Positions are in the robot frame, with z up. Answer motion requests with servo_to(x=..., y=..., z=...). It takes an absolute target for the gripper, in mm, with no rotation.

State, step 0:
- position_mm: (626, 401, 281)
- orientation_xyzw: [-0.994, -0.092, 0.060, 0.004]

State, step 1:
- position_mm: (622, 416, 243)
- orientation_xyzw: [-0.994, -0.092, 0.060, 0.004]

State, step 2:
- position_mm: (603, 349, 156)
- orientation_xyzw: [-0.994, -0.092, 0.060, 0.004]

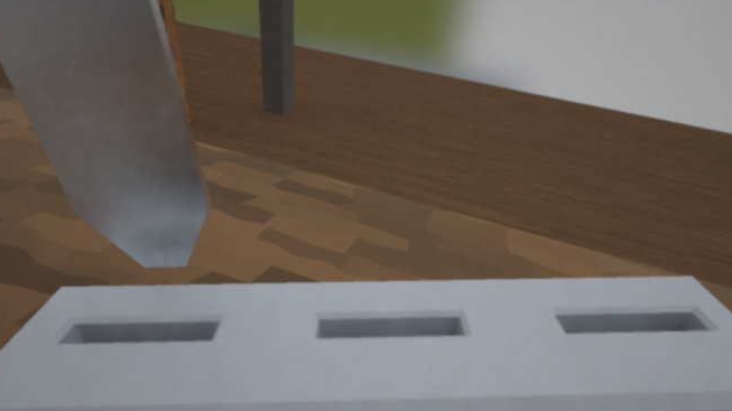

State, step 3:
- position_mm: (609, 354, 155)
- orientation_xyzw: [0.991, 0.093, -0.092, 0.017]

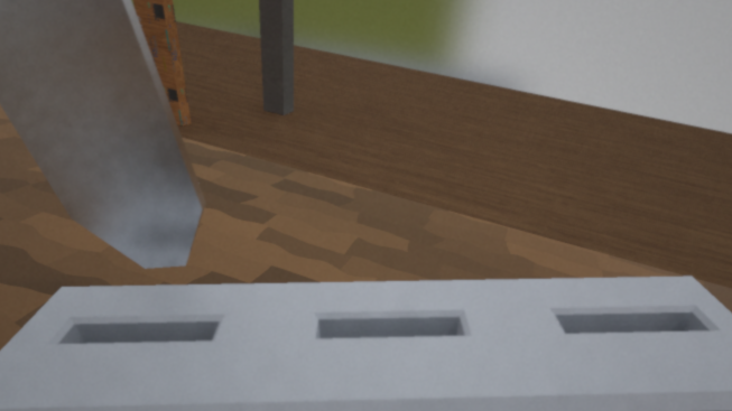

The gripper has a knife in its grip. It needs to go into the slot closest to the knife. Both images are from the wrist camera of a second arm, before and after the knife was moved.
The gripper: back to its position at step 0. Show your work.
Now at (609, 354, 155)
Move by (17, 47, 126)
x: 609 + 17 = 626
y: 354 + 47 = 401
z: 155 + 126 = 281
=> servo_to(x=626, y=401, z=281)
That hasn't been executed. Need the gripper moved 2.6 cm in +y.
servo_to(x=609, y=380, z=155)
